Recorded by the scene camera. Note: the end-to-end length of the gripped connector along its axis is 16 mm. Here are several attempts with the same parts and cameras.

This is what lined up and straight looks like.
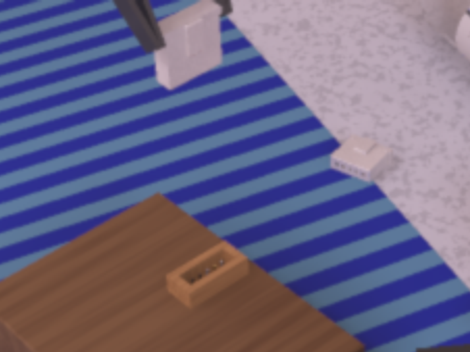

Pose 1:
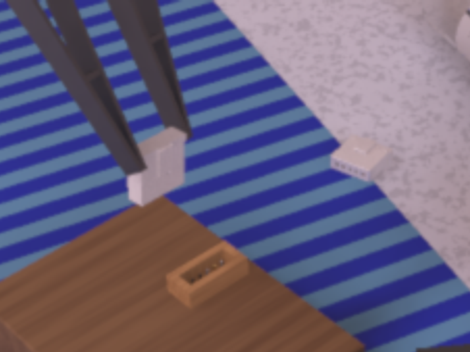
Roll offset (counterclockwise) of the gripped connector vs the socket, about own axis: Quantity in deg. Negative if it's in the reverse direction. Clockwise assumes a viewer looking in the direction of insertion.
8

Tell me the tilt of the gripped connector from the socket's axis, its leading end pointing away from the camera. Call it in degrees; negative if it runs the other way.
-6

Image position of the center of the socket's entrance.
(207, 266)

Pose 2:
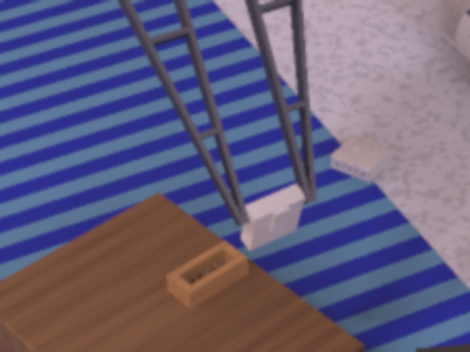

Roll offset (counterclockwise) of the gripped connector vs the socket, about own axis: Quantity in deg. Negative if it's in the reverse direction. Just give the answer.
-8

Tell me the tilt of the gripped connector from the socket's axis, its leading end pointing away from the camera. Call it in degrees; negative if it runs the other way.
12

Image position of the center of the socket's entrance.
(207, 266)
